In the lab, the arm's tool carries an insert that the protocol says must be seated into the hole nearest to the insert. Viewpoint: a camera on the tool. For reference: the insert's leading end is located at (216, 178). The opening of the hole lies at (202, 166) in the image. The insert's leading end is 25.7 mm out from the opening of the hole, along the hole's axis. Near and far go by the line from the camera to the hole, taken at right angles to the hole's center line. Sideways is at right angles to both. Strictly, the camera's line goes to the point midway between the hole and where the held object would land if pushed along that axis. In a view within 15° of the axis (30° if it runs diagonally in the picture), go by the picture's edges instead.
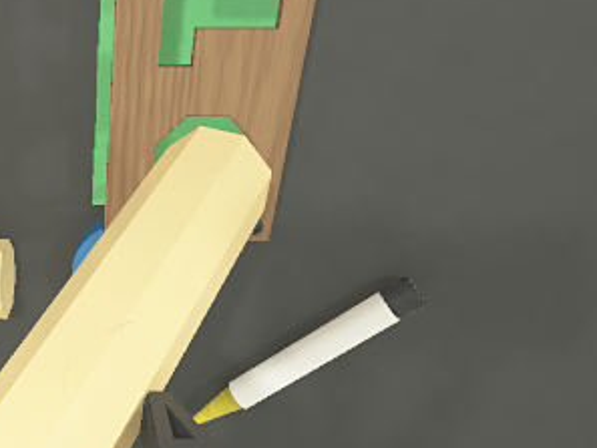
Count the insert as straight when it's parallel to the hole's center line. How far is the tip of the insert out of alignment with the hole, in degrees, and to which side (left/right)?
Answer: 34 degrees, right
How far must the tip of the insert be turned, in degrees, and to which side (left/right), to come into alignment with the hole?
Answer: 34 degrees, left
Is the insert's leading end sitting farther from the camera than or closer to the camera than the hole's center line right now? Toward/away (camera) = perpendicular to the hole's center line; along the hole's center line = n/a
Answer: Closer
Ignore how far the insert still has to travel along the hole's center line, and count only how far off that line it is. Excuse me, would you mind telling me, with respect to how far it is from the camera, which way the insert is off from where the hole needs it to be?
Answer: Too near the camera
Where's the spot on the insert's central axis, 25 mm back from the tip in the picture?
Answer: (183, 228)
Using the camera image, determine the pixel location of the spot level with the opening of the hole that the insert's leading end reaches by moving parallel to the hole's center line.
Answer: (200, 151)
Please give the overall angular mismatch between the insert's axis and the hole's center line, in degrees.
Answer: 34
